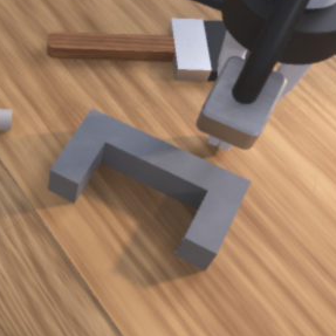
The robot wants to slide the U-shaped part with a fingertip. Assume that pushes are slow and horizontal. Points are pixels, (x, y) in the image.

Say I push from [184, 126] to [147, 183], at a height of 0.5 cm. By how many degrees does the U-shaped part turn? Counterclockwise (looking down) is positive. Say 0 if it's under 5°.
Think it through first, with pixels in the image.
In the image, it goes mostly down.
The center of mass is at [150, 177]. Projected to the push's height, it's at [148, 184].
The push's line passes through the center of mass.
Pushing down, through the center of mass, slides it with almost no turn.
Answer: 0
